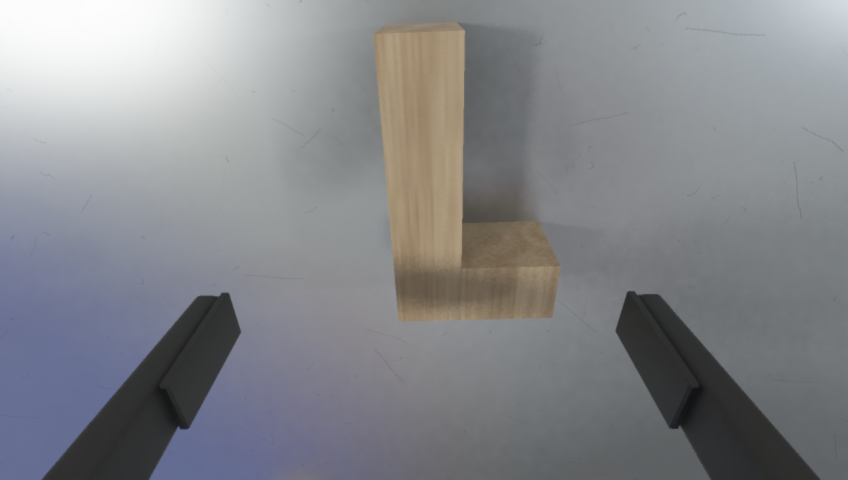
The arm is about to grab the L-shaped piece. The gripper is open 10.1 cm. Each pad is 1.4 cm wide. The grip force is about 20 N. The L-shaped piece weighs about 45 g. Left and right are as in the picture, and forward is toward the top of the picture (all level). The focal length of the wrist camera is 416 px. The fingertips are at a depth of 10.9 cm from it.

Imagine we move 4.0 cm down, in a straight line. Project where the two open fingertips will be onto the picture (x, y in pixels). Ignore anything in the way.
(281, 236) and (574, 235)

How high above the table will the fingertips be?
1.3 cm

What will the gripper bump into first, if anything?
Nothing

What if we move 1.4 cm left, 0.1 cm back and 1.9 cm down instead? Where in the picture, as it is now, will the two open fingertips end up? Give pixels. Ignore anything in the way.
(213, 273) and (547, 272)

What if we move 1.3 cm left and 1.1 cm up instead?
(164, 341) and (583, 340)

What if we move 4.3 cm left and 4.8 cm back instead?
(138, 427) and (449, 426)

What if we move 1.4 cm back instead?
(247, 351) and (607, 350)
